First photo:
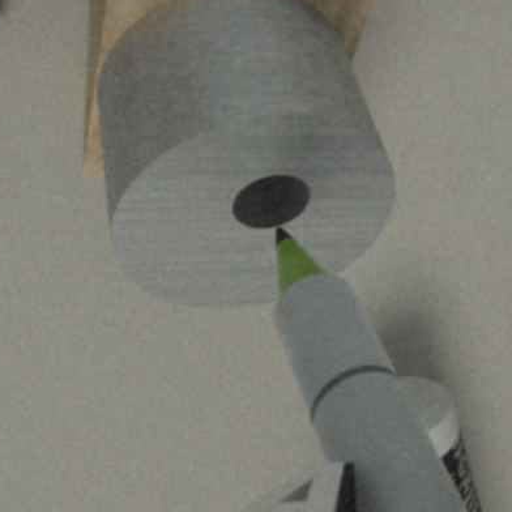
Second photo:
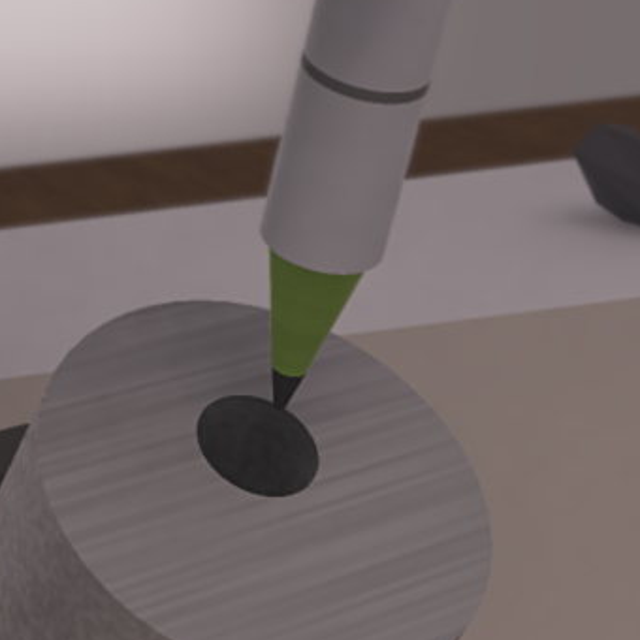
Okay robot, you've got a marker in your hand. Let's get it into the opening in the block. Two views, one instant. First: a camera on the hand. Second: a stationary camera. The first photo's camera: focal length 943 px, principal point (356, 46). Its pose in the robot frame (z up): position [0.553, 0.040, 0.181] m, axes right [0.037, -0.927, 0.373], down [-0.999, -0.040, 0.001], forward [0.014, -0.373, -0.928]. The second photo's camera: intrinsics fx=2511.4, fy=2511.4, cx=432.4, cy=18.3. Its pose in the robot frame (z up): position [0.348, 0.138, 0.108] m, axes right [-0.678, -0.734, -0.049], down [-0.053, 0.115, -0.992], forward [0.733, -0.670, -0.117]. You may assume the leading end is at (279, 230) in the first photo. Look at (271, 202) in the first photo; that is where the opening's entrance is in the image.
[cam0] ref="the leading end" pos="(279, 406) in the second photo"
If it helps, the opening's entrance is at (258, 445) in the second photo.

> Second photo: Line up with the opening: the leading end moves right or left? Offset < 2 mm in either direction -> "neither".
neither
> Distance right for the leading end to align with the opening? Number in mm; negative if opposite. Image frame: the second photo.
0
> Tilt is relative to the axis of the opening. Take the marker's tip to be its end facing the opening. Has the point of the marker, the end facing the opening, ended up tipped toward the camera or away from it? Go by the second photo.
Toward the camera
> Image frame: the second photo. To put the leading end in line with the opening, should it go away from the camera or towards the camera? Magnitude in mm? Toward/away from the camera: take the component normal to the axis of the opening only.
0 mm
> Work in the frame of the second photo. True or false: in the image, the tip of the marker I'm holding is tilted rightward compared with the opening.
True
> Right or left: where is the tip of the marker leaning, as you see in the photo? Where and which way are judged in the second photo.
right
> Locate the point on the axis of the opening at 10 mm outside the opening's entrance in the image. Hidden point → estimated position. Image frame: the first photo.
(285, 253)
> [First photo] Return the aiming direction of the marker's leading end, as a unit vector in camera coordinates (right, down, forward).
[-0.33, -0.41, 0.85]
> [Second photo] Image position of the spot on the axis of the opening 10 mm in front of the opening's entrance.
(296, 375)
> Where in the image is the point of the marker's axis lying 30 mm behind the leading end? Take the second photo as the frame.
(350, 126)
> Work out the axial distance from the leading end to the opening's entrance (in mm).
6 mm
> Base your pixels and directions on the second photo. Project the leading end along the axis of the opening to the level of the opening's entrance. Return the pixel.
(258, 445)
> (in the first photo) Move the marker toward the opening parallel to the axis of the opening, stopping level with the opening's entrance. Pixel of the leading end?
(271, 202)
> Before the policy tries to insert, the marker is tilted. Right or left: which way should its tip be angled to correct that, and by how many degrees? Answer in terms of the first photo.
Right, 6 degrees
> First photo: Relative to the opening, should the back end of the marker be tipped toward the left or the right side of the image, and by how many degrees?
Toward the left side, 6 degrees
